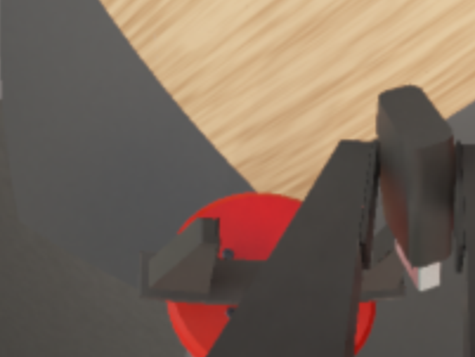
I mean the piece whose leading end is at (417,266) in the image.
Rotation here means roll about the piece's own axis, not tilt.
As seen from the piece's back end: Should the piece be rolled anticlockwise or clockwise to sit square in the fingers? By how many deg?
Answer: clockwise, 26°

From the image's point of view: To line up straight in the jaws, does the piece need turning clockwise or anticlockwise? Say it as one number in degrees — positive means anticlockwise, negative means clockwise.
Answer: -26
